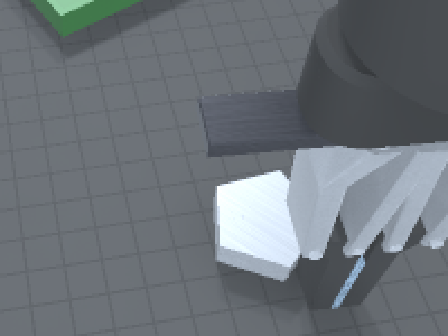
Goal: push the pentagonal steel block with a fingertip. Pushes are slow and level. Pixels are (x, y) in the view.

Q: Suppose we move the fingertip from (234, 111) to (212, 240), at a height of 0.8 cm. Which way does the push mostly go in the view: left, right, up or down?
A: down

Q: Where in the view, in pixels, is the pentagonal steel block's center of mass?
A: (263, 224)

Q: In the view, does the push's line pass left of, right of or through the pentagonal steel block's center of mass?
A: Left of it

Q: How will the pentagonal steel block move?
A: It slides, and turns counterclockwise by about 50° (seen from above).
